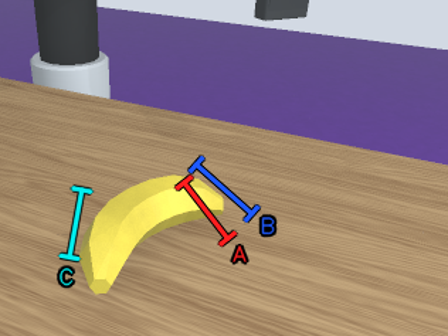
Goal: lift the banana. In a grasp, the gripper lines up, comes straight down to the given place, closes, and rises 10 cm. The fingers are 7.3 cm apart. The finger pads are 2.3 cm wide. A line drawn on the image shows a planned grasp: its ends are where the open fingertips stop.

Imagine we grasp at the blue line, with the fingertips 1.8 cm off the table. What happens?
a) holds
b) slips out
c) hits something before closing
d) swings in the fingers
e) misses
b
